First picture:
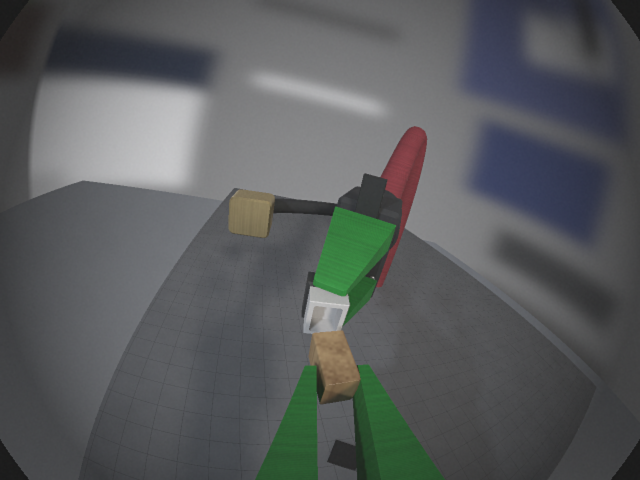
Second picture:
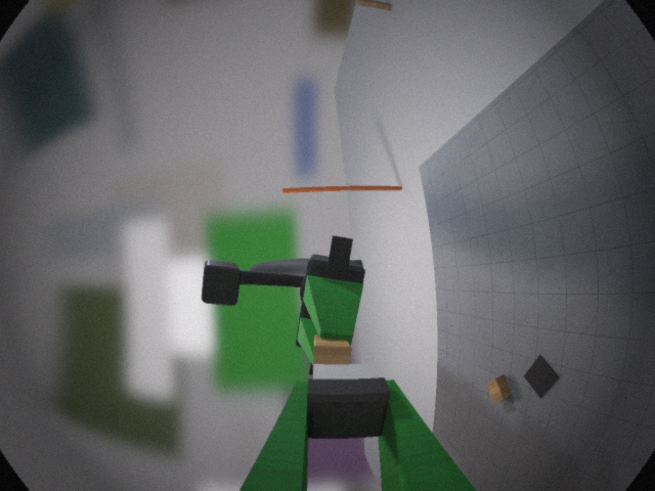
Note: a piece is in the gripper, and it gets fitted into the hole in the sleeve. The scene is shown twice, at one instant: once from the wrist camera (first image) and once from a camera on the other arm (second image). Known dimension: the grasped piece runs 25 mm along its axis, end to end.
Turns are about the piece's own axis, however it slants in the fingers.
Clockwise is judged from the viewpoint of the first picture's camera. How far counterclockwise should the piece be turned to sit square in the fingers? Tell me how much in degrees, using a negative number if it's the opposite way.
6
